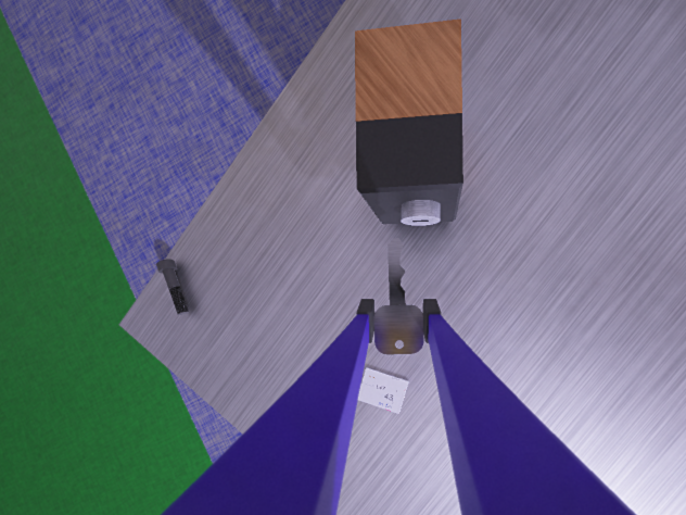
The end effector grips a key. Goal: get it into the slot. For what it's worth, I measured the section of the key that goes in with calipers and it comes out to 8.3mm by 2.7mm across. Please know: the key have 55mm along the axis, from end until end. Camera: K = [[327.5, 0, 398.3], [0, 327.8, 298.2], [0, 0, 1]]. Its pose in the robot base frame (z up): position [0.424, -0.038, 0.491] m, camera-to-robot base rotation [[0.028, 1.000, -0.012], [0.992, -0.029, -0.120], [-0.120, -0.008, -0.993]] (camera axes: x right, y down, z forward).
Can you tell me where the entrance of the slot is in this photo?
(420,220)

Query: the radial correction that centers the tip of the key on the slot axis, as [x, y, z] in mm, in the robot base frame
[0.2, 10.4, -25.1]

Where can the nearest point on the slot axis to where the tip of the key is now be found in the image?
(420,246)

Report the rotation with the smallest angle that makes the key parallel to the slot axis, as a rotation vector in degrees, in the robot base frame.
[0, -2, -1]

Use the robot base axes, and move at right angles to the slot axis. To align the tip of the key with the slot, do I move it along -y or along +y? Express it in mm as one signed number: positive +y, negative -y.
10

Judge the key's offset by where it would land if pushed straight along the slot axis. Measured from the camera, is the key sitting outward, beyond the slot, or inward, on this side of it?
Inward

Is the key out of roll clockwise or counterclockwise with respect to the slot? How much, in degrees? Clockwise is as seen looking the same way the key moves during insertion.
Hard to tell from this view: somewhere between 23.0° clockwise and 7.0° counterclockwise. I'd look again from closer, or from another side.

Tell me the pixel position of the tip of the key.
(396,238)

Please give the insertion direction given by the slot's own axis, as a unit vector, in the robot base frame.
[-1.00, 0.02, 0.00]

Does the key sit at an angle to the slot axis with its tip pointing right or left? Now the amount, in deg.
left, 1.0°

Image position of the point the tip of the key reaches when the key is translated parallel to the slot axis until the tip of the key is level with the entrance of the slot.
(395,209)
